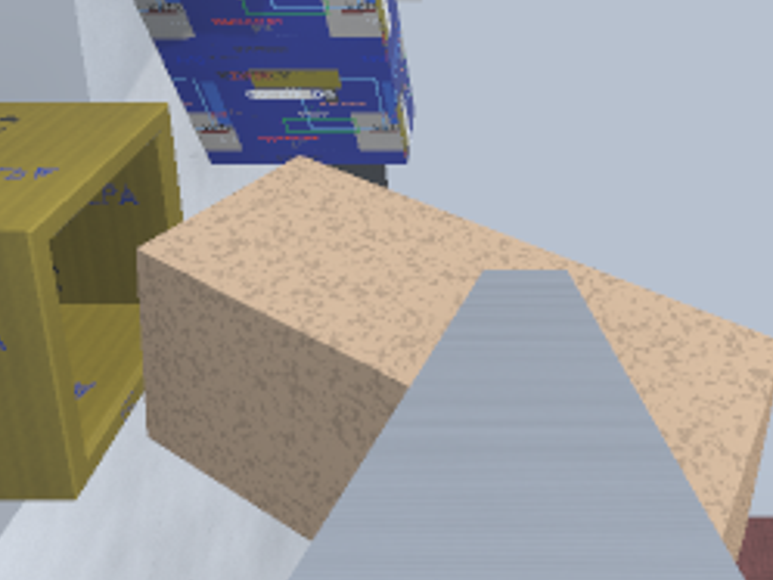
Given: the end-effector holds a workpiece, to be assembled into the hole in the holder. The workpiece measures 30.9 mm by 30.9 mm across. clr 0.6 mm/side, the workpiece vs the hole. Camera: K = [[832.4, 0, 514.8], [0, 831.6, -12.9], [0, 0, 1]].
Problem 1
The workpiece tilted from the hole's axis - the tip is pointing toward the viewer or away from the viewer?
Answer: Away
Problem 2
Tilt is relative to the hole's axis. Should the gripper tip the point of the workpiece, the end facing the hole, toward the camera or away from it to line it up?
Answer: Toward the camera
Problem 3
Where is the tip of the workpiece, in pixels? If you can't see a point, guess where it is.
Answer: [228, 286]
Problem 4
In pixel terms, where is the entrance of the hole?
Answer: [129, 278]
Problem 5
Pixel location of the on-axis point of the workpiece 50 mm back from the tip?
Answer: [519, 430]
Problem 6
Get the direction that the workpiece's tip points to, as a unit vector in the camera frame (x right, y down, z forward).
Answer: [-0.88, -0.21, 0.43]
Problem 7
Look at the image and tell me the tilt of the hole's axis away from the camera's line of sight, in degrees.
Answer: 65 degrees
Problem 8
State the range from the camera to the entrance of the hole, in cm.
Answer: 14.6 cm
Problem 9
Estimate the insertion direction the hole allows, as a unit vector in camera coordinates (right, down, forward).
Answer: [-1.00, 0.01, 0.02]
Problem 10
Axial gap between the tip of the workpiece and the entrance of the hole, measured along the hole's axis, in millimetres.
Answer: 15.0 mm
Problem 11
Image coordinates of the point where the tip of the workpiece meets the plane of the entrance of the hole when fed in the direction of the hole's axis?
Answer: [130, 286]
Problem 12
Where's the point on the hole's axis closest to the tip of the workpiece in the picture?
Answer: [227, 278]
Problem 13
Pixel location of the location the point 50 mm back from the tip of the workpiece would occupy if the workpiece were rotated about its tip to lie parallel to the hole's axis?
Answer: [558, 286]
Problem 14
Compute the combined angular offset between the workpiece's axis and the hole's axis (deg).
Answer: 28 degrees
